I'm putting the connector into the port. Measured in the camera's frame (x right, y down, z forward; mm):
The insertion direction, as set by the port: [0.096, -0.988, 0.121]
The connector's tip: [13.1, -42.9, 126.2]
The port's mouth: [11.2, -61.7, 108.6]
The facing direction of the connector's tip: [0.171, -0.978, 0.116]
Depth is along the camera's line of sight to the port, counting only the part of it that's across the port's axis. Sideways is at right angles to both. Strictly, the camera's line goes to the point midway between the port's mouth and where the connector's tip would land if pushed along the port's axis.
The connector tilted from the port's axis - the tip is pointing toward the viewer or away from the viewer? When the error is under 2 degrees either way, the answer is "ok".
ok
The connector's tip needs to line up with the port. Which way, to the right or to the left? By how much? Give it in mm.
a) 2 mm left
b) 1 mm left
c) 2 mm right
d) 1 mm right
a
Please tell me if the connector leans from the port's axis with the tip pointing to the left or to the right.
Right
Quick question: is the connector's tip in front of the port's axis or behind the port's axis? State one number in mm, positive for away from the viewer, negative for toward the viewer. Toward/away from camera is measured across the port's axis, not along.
20
